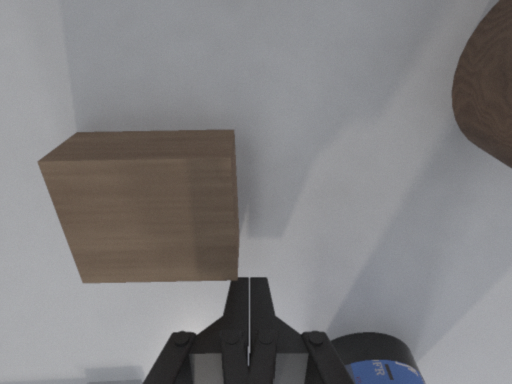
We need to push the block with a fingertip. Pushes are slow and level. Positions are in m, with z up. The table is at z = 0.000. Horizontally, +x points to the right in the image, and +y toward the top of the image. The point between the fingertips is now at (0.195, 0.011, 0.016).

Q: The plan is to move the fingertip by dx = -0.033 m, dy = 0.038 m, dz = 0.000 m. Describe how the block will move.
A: It slides along with almost no turn.
